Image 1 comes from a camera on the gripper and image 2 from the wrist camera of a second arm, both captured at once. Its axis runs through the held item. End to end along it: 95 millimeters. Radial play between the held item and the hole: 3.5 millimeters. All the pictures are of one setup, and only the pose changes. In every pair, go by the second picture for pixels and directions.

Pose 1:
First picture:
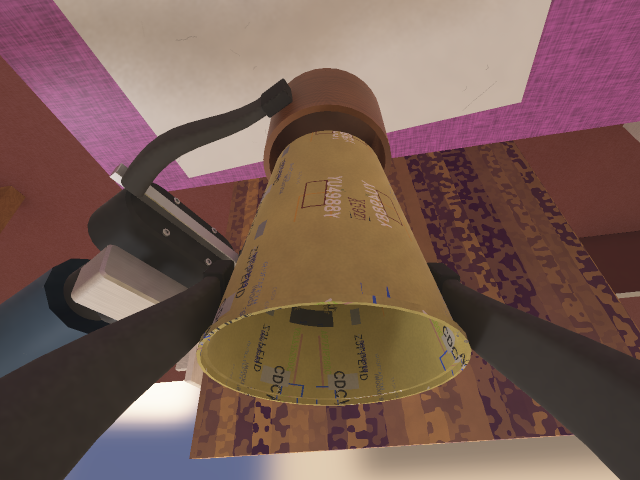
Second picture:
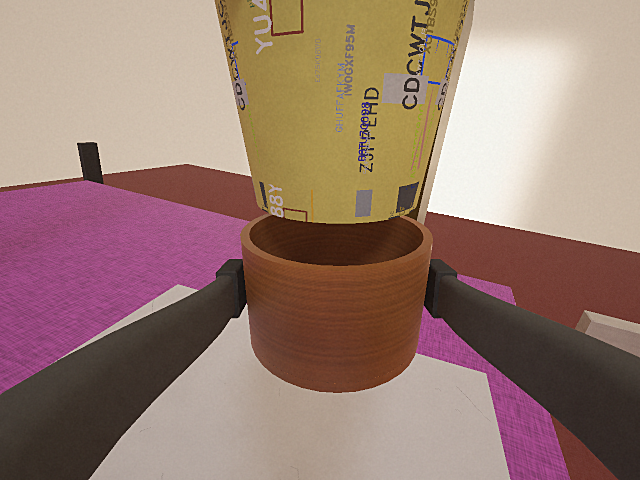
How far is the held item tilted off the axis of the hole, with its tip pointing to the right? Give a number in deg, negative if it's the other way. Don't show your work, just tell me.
0
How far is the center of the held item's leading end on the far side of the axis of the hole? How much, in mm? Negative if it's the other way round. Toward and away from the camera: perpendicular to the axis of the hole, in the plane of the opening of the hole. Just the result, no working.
0
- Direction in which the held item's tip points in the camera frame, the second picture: [0.00, 0.93, 0.38]

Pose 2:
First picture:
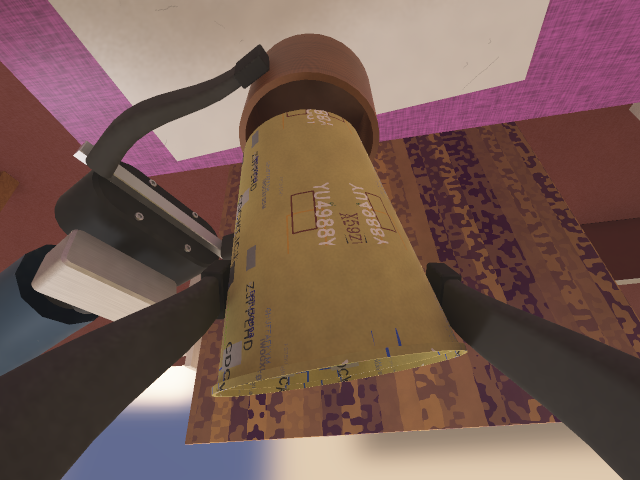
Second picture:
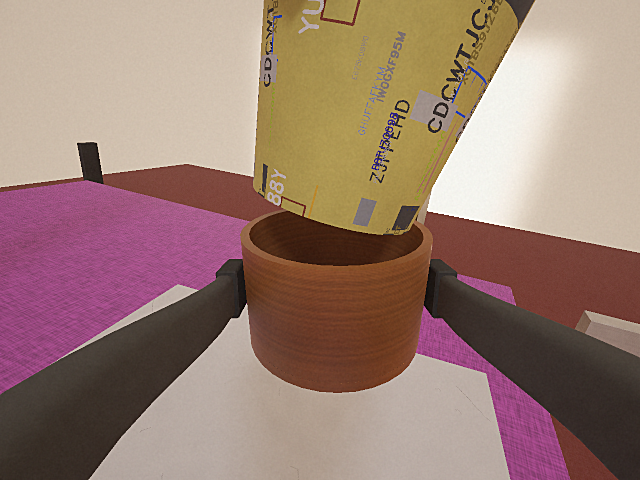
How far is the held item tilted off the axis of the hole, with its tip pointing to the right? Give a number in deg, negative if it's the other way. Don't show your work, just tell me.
-15
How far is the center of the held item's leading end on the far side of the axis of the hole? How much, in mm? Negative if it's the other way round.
-2
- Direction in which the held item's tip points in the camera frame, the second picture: [-0.26, 0.90, 0.35]

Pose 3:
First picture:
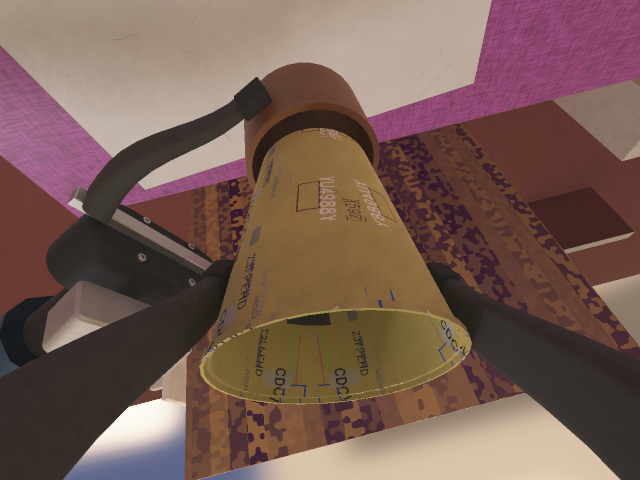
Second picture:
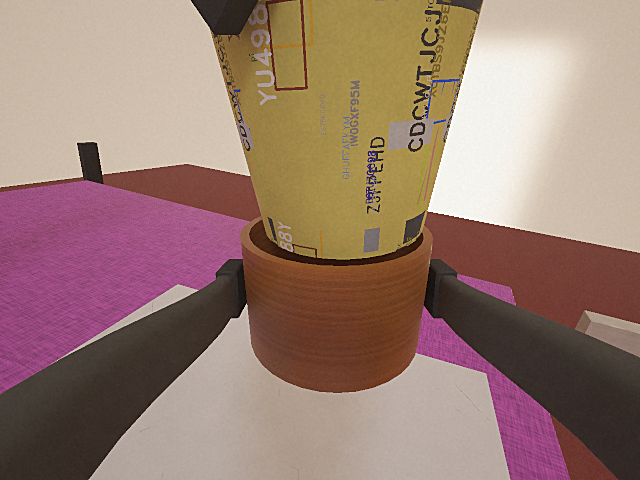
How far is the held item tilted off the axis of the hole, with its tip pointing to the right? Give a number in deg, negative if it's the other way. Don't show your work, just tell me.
+2
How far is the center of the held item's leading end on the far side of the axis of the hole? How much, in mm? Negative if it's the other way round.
-1
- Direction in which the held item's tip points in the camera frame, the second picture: [0.04, 0.89, 0.45]

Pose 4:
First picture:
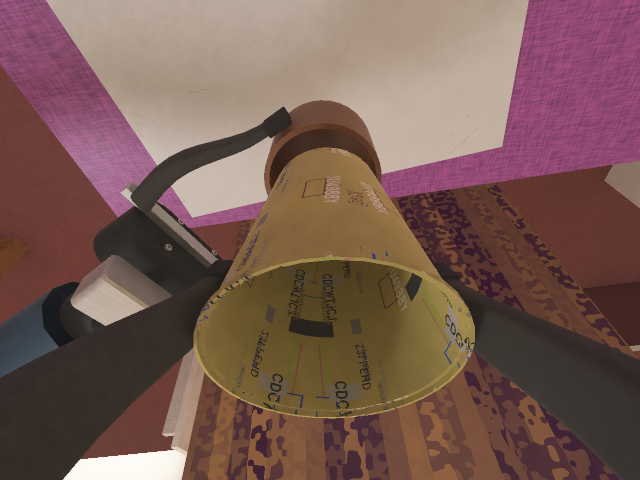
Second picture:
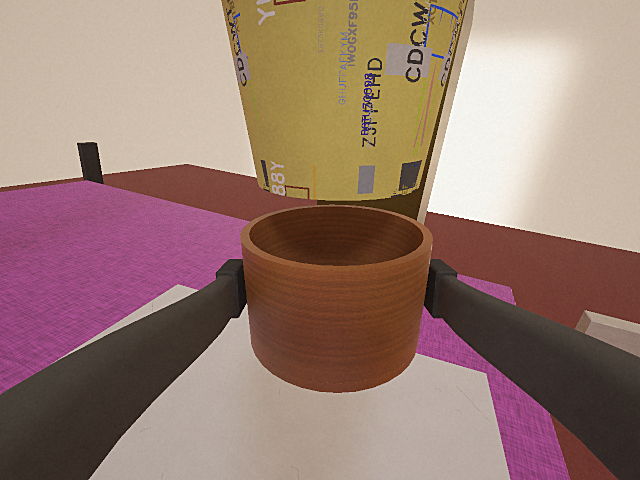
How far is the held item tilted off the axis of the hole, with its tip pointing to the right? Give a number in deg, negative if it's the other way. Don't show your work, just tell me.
0
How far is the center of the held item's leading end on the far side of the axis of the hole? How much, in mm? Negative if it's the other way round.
+2
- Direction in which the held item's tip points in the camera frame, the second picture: [0.00, 0.93, 0.38]

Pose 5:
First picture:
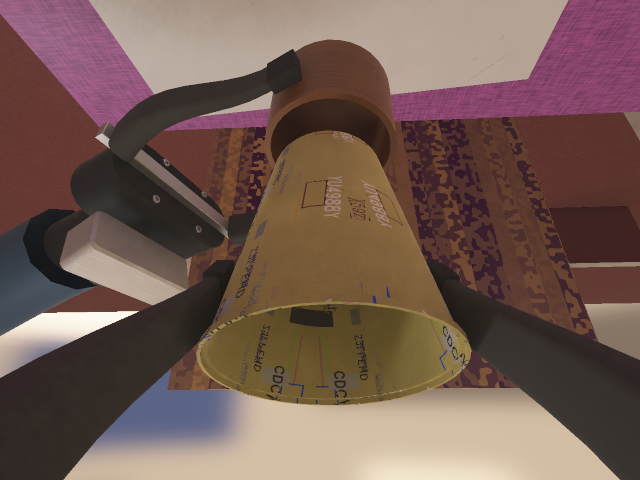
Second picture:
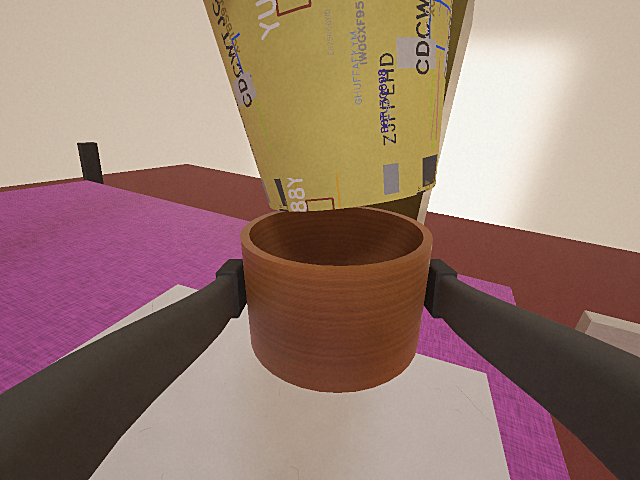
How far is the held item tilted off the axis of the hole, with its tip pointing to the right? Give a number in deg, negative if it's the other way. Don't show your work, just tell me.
+9
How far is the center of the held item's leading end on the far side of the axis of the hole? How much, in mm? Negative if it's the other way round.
-3
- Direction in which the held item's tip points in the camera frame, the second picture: [0.14, 0.95, 0.28]

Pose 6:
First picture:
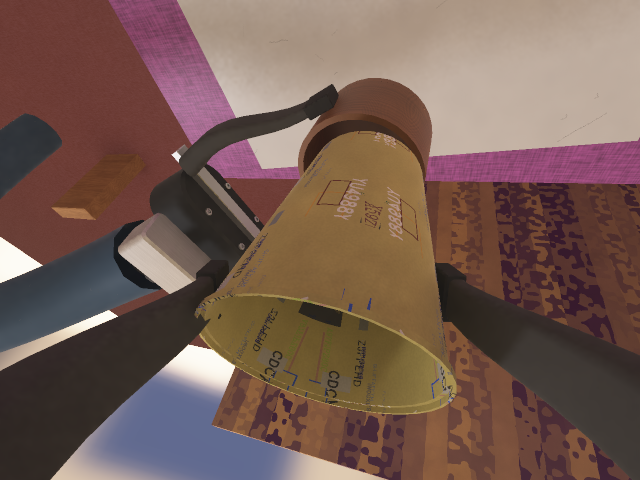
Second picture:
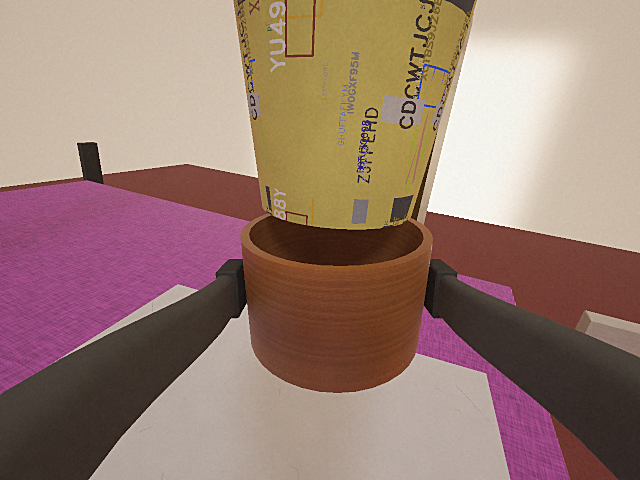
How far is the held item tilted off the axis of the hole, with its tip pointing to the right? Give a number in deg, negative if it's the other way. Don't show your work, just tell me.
-3
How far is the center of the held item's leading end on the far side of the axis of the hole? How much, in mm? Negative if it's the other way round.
+6
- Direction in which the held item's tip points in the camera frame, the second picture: [-0.06, 0.93, 0.35]
